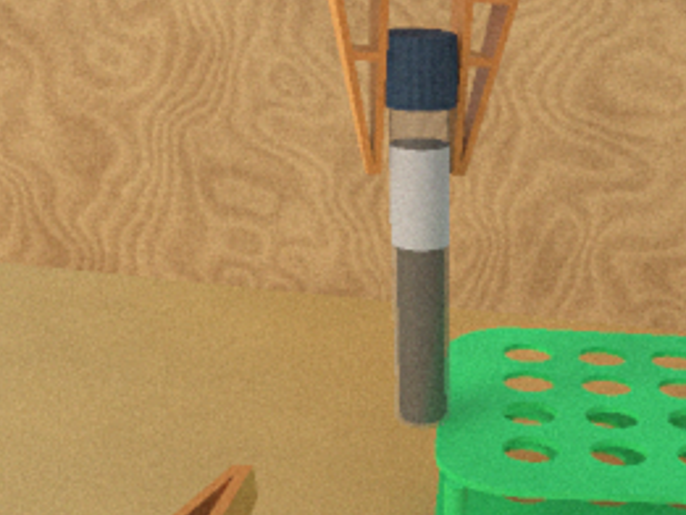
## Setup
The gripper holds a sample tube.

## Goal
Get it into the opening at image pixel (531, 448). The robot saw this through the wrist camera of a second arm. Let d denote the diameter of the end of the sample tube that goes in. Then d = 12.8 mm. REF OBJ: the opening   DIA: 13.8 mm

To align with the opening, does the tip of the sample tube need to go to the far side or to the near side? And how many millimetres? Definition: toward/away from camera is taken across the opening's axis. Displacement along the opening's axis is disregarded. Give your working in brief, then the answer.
Tip at (423, 419), opening at (531, 448)
Gap along the axis ≈ 0.3 mm
Pushed straight in, it lands at (423, 420)
Its miss has a component of 24.4 px to the far side
Scale that way ≈ 1.81 px/mm
Offset = 24.4 / 1.81 = 13.5 mm
Answer: 13.5 mm to the near side
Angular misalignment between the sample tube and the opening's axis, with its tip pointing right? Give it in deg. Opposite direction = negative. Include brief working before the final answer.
Tip at (423, 419)
50 mm back along its center line: (420, 212)
If it were straight, that would be at (426, 212)
The difference has a component of 6.1 px left
At about 4.58 px/mm, that's 6.1 / 4.58 = 1.3 mm
Its top leans asin(1.3 / 50) = 1° that way, so its tip points right
Answer: 1
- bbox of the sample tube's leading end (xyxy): [398, 409, 447, 429]
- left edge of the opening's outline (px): (501, 447)
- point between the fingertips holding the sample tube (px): (415, 172)
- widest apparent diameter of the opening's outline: 59 px
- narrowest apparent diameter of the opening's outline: 26 px
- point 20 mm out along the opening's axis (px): (536, 368)
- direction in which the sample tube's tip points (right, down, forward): [-0.05, 0.89, 0.45]
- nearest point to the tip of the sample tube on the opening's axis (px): (531, 447)
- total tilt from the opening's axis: 2°
